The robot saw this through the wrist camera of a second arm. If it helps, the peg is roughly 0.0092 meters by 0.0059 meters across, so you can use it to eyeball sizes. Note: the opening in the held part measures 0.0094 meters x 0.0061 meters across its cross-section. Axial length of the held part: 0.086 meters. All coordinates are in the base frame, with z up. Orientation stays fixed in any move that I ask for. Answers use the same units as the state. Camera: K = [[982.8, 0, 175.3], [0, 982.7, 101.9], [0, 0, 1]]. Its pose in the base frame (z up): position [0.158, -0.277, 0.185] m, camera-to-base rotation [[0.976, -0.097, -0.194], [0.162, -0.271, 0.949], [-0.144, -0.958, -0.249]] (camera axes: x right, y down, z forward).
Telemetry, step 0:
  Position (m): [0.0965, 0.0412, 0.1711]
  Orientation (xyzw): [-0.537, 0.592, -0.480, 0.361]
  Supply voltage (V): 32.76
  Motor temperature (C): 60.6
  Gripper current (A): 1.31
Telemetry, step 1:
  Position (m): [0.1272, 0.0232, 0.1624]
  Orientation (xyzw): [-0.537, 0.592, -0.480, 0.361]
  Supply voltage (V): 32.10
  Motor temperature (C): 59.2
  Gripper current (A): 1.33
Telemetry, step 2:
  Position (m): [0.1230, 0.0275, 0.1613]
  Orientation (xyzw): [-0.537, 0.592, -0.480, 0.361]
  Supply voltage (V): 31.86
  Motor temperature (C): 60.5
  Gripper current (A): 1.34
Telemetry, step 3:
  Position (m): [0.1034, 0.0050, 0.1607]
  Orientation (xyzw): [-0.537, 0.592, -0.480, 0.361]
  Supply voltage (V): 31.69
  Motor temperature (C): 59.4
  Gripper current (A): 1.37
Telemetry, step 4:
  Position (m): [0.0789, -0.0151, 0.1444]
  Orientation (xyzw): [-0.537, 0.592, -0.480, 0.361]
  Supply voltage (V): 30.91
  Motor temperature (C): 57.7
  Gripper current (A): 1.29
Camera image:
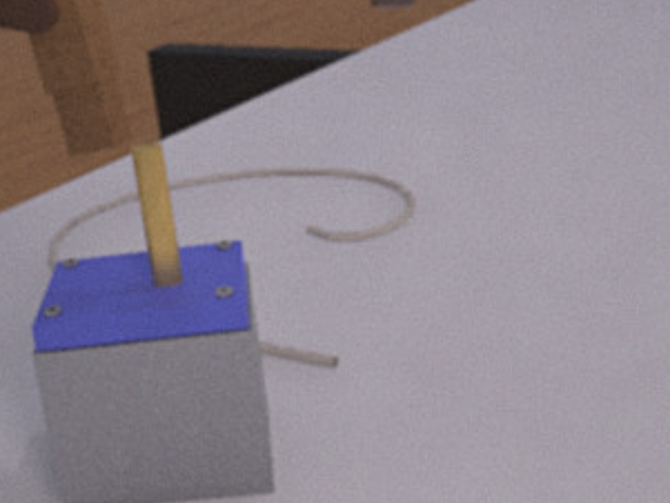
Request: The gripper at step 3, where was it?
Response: [0.1034, 0.0050, 0.1607]

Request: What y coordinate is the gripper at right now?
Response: -0.0151 m
